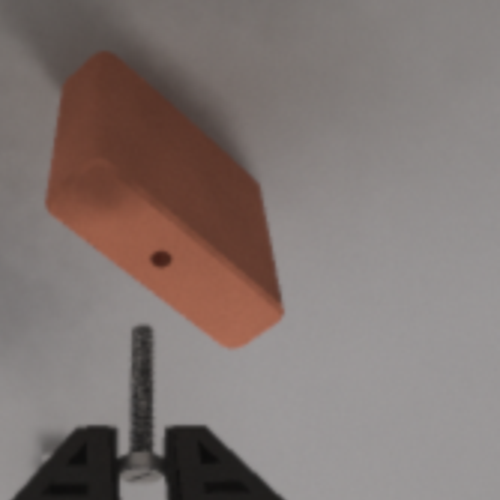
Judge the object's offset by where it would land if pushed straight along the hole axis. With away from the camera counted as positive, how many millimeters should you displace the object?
2.9 mm

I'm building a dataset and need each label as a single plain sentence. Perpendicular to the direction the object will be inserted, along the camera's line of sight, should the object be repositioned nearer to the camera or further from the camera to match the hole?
It should be repositioned further from the camera.

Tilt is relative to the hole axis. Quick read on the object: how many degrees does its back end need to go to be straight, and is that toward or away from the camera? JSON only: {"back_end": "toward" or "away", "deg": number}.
{"back_end": "toward", "deg": 17}

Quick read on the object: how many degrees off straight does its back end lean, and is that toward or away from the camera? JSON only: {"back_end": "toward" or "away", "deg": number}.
{"back_end": "away", "deg": 17}

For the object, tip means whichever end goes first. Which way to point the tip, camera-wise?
Away from the camera.

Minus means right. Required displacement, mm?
-3.6 mm

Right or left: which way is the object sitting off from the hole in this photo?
left

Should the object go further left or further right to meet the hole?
right
